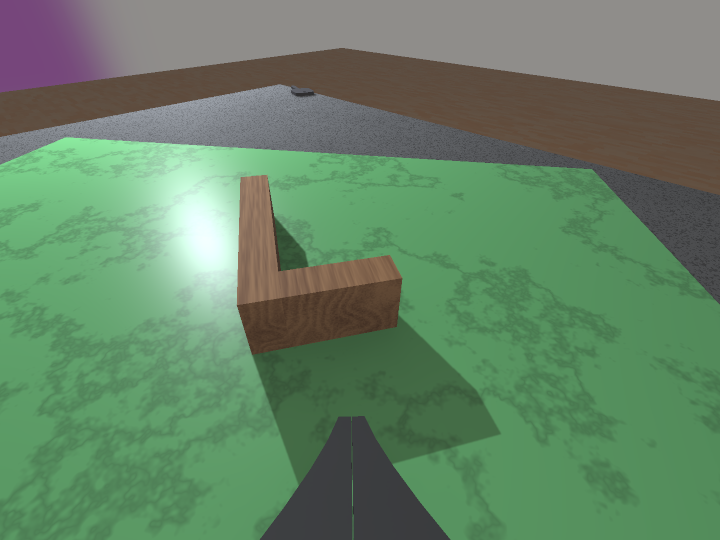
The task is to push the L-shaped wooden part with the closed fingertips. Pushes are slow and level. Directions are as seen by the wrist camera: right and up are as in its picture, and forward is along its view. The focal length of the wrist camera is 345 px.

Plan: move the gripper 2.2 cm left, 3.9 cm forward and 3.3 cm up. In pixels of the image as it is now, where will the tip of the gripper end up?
(301, 305)

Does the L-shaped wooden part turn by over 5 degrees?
No.

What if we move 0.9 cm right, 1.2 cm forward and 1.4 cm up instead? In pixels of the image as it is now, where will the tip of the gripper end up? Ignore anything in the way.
(378, 366)

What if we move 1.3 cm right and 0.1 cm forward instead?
(393, 424)

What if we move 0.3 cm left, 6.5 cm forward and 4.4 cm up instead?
(349, 276)
